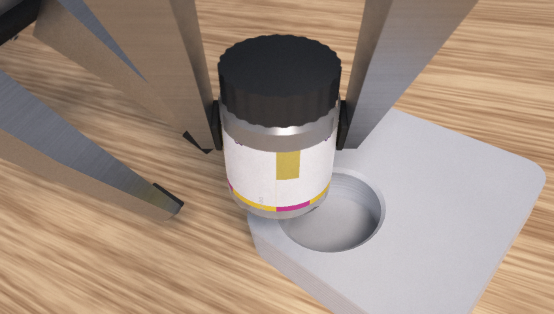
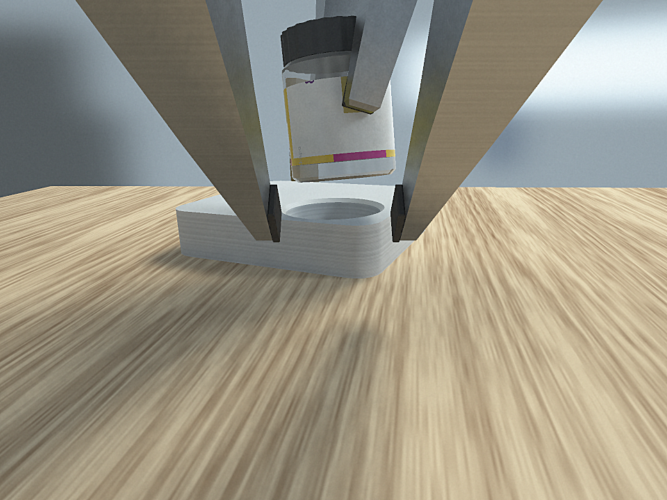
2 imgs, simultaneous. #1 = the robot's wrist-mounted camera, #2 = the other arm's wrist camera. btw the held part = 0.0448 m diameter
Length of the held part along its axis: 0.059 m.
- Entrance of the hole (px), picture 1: (329, 205)
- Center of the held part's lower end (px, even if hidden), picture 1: (279, 182)
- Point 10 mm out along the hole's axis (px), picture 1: (328, 191)
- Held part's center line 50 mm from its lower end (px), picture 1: (279, 85)
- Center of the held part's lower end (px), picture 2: (344, 177)
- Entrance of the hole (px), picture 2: (332, 207)
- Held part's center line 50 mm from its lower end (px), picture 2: (334, 56)
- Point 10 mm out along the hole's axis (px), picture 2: (332, 187)
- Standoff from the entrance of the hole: 17.4 mm
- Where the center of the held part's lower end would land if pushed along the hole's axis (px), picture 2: (345, 217)
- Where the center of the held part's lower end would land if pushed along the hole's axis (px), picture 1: (283, 207)
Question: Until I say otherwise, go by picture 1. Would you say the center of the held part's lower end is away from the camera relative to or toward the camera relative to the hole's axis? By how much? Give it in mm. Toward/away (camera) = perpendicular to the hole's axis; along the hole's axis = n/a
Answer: Away, 2.3 mm
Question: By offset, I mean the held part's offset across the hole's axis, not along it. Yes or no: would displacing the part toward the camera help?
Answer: Yes
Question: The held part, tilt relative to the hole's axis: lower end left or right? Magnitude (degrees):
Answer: Left, 8°
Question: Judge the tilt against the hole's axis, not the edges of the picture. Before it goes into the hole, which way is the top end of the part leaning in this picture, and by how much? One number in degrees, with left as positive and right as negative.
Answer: -8°
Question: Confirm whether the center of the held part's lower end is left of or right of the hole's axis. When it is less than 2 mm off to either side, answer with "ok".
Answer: Left
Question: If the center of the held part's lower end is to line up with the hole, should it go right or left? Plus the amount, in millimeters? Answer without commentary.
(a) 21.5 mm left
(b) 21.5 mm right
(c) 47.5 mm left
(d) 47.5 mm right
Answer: b
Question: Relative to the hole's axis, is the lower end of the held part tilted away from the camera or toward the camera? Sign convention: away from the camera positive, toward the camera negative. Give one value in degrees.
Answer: -1
